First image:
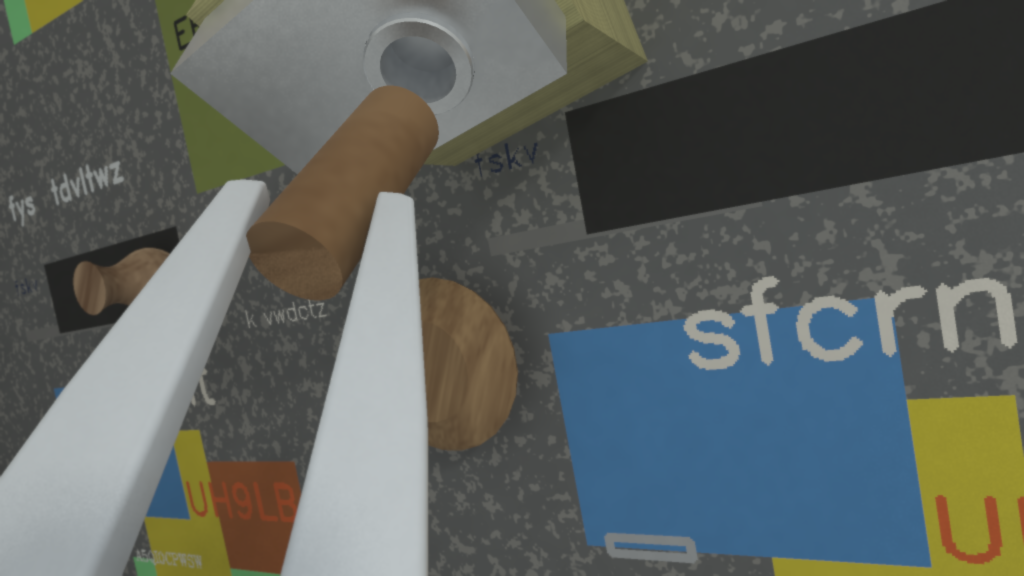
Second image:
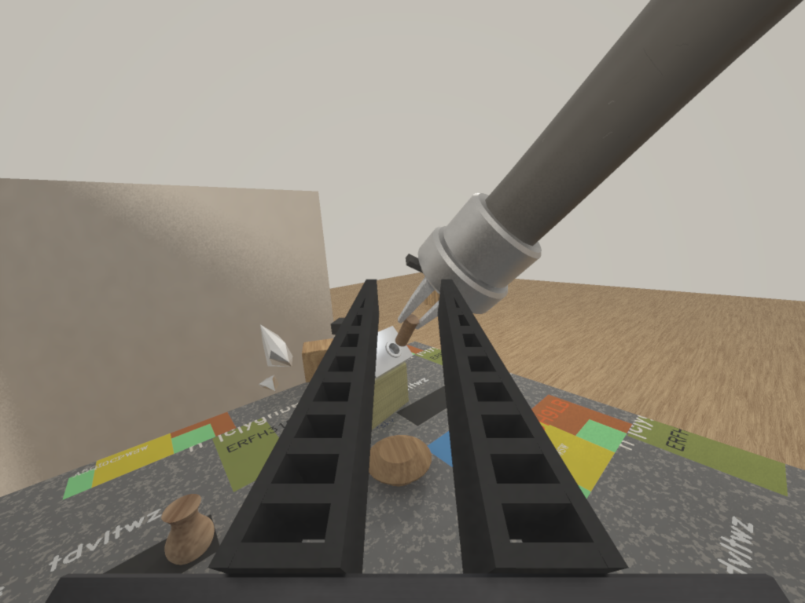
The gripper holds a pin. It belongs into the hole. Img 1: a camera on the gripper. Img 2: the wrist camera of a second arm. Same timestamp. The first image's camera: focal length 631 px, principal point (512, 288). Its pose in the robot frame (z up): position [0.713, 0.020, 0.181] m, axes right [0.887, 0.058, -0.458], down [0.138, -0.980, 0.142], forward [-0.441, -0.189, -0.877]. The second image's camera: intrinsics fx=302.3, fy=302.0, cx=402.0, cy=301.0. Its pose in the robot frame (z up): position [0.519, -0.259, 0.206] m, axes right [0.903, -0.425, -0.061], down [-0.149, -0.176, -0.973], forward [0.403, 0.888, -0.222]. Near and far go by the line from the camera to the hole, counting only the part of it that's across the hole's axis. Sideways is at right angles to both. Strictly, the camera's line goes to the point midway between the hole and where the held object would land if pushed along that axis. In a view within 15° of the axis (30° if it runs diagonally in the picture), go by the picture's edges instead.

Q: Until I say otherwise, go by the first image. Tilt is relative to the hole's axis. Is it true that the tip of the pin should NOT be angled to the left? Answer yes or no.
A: no
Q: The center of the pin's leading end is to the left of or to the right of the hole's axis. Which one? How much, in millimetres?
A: 1.0 mm left
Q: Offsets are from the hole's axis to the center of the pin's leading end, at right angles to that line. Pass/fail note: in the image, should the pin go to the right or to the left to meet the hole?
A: To the right
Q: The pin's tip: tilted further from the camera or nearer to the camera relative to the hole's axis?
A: further
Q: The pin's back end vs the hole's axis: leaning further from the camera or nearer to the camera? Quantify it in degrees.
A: 2° nearer
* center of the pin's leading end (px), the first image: (400, 123)
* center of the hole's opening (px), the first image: (418, 71)
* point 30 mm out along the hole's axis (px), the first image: (393, 182)
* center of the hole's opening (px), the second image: (394, 348)
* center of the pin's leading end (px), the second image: (401, 341)
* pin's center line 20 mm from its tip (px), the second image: (407, 329)
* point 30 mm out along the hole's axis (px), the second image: (409, 334)
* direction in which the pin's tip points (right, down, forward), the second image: [-0.33, 0.72, 0.62]
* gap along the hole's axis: 15.3 mm
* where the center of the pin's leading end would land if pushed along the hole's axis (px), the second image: (393, 348)
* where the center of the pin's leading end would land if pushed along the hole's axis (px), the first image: (412, 71)
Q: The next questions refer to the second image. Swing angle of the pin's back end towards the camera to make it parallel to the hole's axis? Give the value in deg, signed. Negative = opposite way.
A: -5
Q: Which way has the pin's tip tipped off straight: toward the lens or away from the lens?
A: Away from the lens, by 5°.
